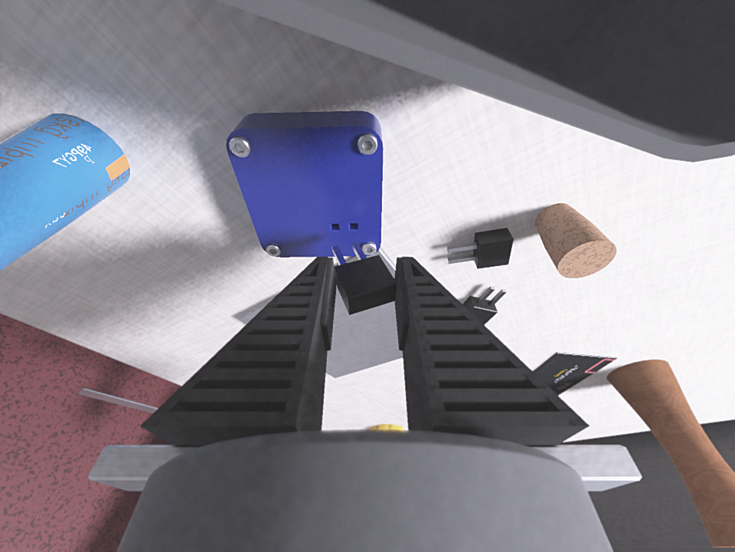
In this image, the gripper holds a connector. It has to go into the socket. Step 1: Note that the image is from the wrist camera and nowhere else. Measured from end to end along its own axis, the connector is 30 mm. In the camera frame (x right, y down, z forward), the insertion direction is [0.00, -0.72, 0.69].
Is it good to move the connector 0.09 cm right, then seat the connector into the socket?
Not yet. That move goes the wrong way. Tilt the connector's tail end 21° left and 3° away from the camera, pivoting on its leading end. Move the connector 0.09 cm left. Then slide it straight in.

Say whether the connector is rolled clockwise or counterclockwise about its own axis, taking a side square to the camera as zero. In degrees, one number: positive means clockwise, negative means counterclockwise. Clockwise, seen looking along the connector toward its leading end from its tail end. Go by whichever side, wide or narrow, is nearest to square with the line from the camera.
19

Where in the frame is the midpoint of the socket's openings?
(344, 227)

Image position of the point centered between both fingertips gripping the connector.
(364, 273)

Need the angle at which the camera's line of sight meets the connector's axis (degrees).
42°

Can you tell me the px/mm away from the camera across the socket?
1.9

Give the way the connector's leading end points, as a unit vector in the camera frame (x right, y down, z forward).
[-0.36, -0.66, 0.66]

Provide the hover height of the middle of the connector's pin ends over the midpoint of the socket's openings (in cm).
1.25 cm

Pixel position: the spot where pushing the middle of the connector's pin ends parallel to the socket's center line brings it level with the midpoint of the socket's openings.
(346, 227)

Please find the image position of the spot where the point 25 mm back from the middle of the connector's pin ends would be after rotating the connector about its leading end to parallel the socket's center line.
(341, 294)
